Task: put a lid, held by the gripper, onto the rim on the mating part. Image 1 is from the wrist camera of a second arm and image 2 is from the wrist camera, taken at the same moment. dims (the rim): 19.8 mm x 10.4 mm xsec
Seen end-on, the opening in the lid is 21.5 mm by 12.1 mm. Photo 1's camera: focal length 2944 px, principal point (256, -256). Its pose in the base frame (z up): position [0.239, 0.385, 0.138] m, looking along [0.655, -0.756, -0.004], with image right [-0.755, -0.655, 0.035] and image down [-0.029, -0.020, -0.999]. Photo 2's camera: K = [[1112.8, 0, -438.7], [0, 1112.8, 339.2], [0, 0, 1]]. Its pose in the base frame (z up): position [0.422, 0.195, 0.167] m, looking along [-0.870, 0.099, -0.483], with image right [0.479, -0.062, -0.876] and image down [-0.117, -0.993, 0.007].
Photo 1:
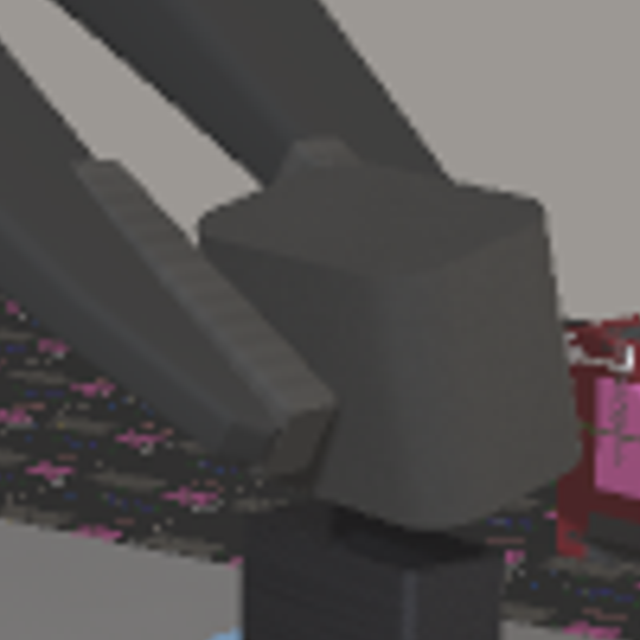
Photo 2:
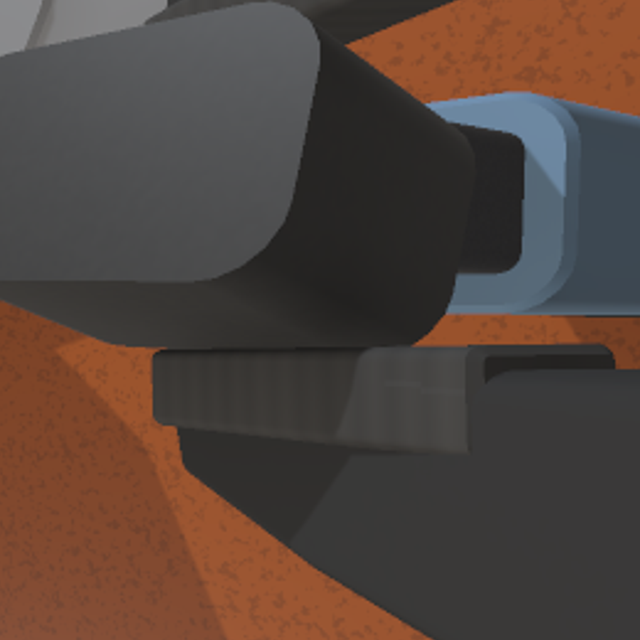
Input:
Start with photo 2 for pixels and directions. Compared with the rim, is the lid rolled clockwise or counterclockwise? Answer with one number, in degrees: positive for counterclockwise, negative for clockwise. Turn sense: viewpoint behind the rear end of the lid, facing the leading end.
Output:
-1
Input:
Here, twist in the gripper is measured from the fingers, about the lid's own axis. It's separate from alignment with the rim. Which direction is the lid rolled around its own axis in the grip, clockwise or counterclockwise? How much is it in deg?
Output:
Clockwise, 4°
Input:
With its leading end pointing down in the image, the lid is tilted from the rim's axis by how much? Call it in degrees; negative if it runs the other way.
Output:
15
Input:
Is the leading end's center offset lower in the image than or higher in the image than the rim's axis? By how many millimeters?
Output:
Lower, 2.9 mm
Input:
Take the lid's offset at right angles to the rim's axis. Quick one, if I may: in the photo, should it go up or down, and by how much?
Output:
Up, 2.9 mm
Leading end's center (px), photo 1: (406, 457)
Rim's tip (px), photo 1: (371, 533)
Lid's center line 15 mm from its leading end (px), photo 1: (375, 271)
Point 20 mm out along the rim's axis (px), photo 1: (381, 268)
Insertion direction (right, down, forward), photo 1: [-0.04, 1.00, 0.00]
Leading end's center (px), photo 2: (252, 241)
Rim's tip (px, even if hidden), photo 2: (300, 204)
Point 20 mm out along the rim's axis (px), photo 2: (134, 189)
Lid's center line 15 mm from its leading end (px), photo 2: (129, 175)
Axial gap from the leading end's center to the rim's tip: 5.5 mm
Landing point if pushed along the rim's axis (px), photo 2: (293, 243)
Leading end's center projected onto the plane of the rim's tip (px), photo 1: (403, 529)
